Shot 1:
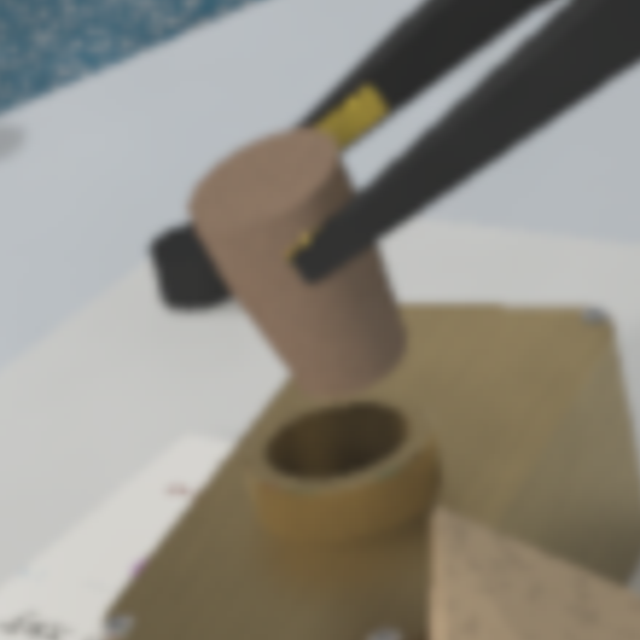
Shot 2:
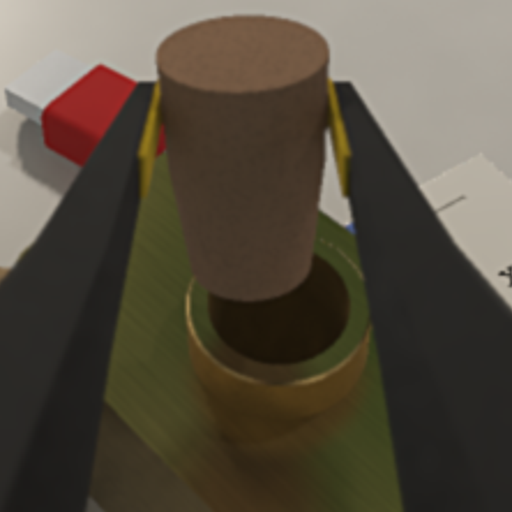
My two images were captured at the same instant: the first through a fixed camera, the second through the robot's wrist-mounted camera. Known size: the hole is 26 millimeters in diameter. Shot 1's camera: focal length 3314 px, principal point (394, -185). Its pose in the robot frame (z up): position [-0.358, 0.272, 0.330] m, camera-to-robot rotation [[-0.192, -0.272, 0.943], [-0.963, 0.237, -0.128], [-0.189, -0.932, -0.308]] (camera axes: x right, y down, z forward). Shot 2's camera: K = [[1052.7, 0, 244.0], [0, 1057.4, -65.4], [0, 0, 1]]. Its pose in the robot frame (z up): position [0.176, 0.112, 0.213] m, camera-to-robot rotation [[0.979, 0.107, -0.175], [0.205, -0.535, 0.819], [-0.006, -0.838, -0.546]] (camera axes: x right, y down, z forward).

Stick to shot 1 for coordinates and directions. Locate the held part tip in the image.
(353, 359)

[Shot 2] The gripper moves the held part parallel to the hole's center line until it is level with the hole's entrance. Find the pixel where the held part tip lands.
(251, 321)

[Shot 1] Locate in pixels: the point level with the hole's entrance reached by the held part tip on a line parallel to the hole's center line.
(371, 442)

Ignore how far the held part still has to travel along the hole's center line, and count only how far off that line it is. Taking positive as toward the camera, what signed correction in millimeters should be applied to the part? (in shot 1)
-4 mm

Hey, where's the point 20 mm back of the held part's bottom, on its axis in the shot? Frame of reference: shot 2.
(246, 157)

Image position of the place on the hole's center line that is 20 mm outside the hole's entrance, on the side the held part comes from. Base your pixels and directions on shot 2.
(280, 225)

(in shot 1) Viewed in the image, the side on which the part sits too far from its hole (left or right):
Right

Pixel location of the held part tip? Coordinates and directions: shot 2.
(250, 260)

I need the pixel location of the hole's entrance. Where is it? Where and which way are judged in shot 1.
(337, 440)

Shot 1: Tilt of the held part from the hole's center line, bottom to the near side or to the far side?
far side

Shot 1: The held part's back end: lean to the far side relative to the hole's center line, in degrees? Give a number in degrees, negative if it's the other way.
-5.5

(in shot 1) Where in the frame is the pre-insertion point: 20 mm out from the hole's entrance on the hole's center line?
(315, 338)

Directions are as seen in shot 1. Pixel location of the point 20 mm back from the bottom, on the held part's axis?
(307, 268)

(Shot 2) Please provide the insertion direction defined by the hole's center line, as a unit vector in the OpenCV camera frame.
[0.01, 0.84, 0.55]

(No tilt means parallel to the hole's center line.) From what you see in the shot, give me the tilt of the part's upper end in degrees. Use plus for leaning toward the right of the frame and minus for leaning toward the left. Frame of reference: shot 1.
-12.3°

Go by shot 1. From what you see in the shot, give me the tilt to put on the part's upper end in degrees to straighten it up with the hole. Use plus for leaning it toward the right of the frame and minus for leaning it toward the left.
12.3°

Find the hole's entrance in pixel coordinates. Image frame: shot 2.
(278, 301)

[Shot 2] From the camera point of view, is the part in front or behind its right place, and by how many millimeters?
In front, 4 mm

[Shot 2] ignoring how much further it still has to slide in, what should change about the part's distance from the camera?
make it farther
